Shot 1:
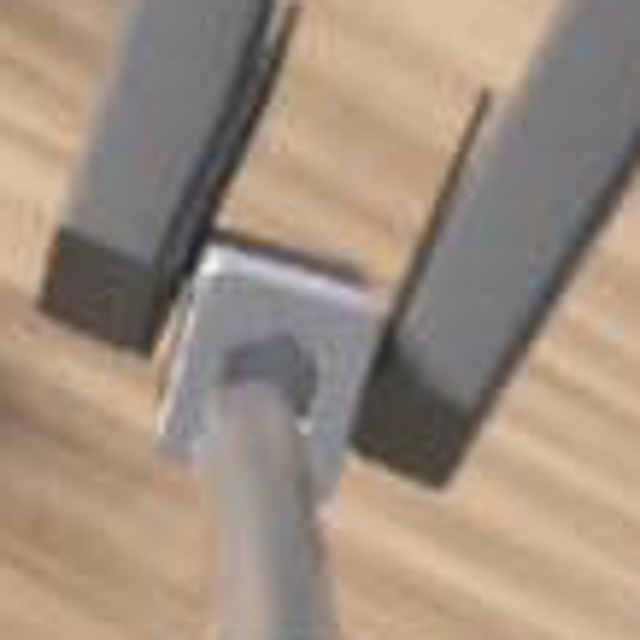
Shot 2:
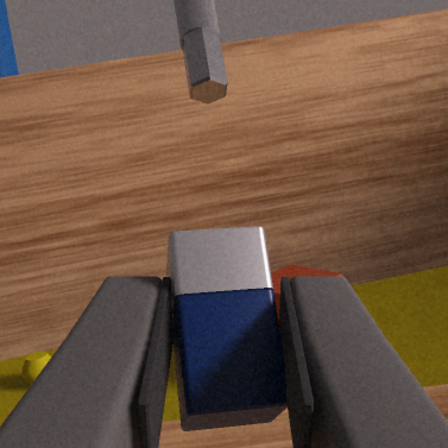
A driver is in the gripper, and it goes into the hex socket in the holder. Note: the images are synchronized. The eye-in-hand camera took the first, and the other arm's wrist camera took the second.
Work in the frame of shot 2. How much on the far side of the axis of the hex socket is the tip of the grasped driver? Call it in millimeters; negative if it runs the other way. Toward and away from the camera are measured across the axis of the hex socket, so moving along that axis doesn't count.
-0.4
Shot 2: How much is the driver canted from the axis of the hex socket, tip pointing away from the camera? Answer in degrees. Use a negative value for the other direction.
-2.3
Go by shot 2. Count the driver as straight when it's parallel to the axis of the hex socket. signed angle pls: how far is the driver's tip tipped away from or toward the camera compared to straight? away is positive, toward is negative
-2.3°
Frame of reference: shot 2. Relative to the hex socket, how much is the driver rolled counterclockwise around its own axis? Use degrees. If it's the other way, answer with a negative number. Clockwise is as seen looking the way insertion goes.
-1.3
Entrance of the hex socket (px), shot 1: (269, 385)
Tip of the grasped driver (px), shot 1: (248, 427)
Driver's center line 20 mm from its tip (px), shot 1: (258, 504)
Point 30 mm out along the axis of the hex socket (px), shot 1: (283, 462)
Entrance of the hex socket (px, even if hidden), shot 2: (212, 248)
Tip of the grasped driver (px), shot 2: (208, 92)
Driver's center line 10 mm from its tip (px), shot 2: (200, 42)
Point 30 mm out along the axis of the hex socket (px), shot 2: (190, 74)
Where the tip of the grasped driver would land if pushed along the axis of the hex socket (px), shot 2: (229, 245)
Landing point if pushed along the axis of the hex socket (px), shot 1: (240, 364)
